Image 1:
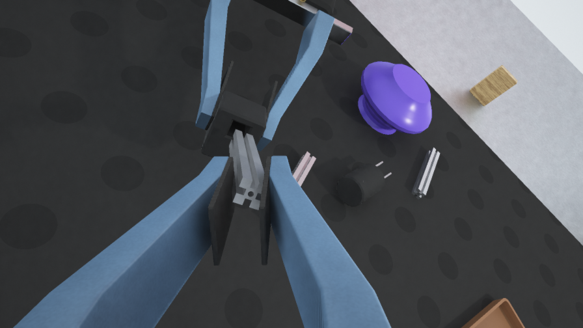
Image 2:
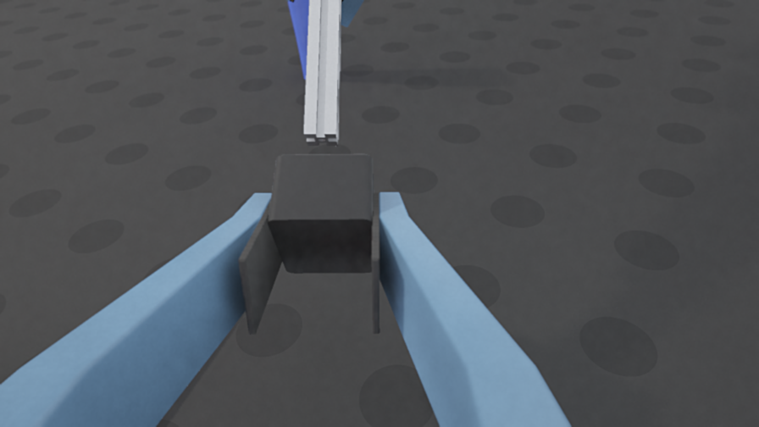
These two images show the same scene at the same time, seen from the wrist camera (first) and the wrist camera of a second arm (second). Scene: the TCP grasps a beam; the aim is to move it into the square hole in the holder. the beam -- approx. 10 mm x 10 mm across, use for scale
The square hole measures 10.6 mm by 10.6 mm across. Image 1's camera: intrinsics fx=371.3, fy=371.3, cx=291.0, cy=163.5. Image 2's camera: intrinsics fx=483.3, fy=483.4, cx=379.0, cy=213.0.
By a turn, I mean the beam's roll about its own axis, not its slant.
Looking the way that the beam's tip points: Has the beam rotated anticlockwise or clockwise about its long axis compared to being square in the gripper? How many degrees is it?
Clockwise, 24 deg
